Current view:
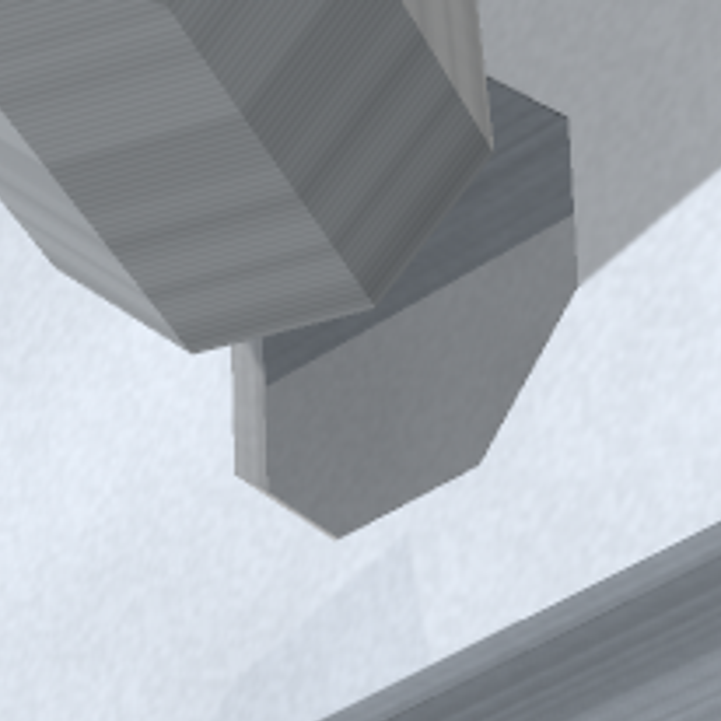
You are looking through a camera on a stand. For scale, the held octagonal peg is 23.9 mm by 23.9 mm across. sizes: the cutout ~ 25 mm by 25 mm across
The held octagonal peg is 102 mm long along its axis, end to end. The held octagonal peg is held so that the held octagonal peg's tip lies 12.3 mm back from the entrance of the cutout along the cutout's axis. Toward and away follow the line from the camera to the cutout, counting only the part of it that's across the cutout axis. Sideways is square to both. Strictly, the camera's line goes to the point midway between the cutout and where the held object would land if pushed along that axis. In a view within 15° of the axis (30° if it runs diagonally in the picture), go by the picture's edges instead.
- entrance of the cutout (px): x=397, y=300
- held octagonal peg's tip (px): x=264, y=128
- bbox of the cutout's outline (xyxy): [230, 70, 576, 530]
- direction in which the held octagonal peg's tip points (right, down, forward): [0.30, 0.29, 0.91]
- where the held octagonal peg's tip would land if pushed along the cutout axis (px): x=429, y=224
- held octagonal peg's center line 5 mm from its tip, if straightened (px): x=194, y=87
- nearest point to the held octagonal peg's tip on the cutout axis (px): x=232, y=206
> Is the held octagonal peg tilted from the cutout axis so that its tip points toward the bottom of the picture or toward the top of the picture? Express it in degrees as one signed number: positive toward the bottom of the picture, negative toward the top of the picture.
+15
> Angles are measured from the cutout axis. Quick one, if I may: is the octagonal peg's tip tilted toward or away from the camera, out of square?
Away
